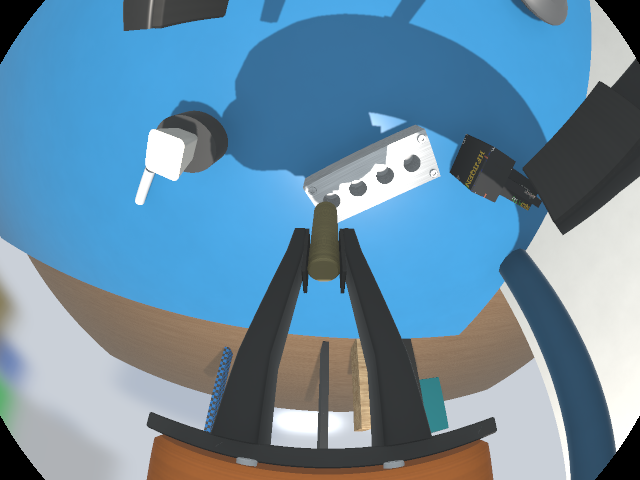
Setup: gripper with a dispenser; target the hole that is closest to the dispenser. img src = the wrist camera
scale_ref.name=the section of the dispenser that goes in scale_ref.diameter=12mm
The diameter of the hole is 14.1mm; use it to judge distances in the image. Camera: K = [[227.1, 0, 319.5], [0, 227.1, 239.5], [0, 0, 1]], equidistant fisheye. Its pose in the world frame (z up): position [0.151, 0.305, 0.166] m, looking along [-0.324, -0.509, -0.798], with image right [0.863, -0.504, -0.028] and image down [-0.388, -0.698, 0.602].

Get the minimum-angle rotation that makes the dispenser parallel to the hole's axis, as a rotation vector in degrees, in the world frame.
[1, 0, 0]
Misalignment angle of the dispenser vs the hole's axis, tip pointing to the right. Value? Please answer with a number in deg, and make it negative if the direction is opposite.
0
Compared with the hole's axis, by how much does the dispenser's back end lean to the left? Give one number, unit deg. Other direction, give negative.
0
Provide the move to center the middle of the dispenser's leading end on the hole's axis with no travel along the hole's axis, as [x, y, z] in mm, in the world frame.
[3.4, -3.1, 0.0]
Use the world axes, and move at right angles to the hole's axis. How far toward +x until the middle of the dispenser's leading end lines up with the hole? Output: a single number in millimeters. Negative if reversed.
3.4
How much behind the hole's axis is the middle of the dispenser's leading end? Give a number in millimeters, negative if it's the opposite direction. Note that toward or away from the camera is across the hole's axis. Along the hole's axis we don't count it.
-1.1
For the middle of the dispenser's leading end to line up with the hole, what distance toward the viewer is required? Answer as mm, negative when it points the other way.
-1.1
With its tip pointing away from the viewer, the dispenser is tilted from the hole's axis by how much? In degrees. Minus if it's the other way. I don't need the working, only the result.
1
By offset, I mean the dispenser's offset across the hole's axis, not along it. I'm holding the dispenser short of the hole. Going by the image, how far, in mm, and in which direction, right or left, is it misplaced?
4.5 mm, left
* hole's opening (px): (331, 201)
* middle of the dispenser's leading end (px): (325, 200)
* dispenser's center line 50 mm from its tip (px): (324, 236)
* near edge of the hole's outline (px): (331, 193)
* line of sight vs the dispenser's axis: 26 deg
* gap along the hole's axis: 0.2 mm
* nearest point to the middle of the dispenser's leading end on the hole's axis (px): (331, 201)
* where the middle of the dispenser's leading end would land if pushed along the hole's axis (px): (325, 200)
